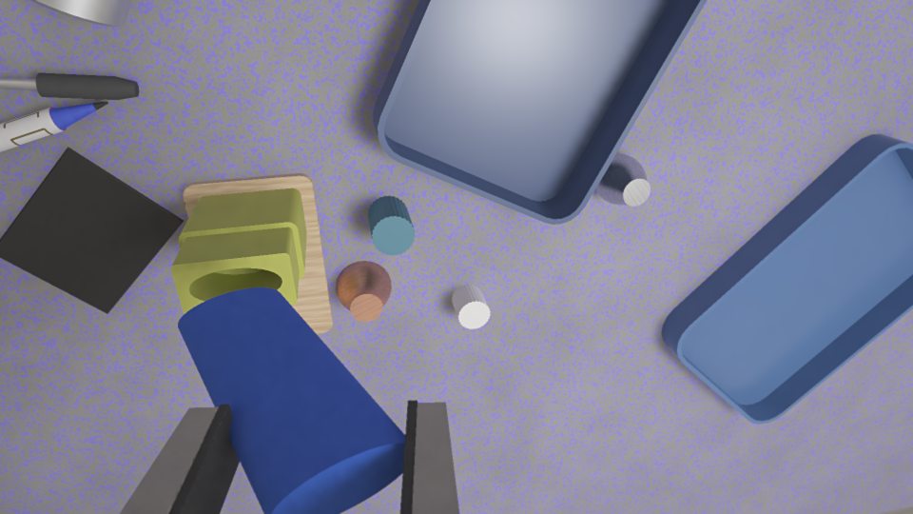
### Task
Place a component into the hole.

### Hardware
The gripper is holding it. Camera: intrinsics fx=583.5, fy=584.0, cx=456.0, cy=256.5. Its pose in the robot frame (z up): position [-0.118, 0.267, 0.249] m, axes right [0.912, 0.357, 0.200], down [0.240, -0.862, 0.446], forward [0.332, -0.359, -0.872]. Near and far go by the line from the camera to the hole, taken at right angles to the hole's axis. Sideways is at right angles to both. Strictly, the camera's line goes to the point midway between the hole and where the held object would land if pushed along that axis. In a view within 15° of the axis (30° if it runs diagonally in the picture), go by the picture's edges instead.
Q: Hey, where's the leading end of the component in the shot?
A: (232, 310)
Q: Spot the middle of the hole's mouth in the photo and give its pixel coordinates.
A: (236, 285)
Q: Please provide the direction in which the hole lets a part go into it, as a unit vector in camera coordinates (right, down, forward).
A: [-0.20, -0.45, 0.87]
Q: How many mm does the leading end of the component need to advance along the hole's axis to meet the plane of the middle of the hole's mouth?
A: 35.0 mm
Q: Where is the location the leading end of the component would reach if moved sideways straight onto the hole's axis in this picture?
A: (220, 344)
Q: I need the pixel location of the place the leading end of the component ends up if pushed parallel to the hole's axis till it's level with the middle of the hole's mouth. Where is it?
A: (246, 256)
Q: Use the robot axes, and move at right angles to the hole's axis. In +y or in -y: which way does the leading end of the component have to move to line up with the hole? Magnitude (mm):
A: -y, 12.0 mm
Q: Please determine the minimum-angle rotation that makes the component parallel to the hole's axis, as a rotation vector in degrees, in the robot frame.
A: [11, -20, 0]
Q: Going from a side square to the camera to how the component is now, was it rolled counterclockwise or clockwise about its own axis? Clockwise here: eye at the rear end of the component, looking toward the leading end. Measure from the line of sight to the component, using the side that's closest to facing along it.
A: clockwise
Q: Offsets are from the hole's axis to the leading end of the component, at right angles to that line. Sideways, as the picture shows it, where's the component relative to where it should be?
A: Too far right
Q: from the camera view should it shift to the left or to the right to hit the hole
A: to the left
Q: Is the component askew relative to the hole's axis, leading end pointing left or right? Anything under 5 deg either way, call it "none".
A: left
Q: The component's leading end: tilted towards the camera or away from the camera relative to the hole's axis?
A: away
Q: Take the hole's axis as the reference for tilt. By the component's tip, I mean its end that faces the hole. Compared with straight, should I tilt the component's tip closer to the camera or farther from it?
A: Closer to the camera.
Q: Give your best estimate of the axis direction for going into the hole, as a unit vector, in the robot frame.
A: [0.00, 0.00, -1.00]
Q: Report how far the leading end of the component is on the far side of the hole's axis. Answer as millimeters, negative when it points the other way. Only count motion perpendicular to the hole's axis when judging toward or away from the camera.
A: -12.0
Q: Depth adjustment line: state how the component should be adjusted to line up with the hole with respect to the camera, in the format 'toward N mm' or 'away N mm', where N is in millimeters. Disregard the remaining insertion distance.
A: away 12.0 mm
